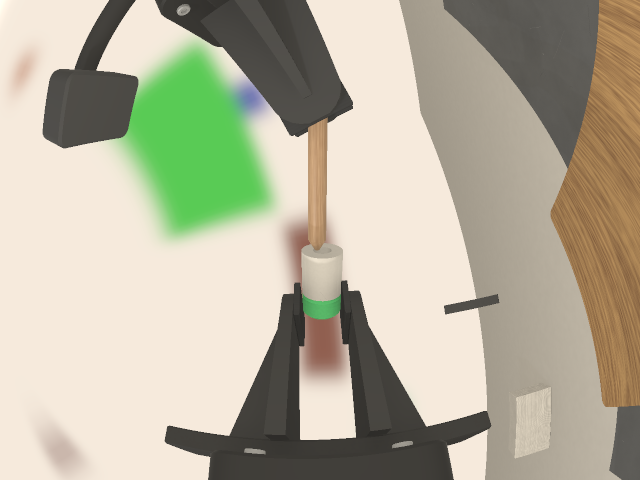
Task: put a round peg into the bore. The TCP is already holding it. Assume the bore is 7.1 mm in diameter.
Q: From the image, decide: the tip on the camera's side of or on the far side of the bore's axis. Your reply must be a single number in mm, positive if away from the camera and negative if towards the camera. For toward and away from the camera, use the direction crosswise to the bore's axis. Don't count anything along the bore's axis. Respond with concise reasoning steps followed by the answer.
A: Tip at (317, 249), bore at (322, 250)
Gap along the axis ≈ 0.2 mm
Pushed straight in, it lands at (317, 249)
Its miss has a component of 0.2 px away from the camera
Scale that way ≈ 0.98 px/mm
Offset = 0.2 / 0.98 = 0.2 mm
Final answer: 0.2
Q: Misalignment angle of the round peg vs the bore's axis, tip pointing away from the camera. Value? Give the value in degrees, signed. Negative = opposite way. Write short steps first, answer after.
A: If it were straight, the round peg would be seen about 68° from end-on
It's seen about 70° from end-on
Its rear end leans 70 - 68 = 2° away from the camera, so its tip points towards the camera
Final answer: -2
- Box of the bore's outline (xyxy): [312, 246, 331, 253]
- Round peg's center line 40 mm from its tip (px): (317, 141)
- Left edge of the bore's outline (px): (312, 250)
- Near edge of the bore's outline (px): (322, 253)
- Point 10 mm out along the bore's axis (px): (322, 224)
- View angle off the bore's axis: 68°
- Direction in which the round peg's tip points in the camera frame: [-0.01, 0.95, 0.31]
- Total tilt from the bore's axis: 1°
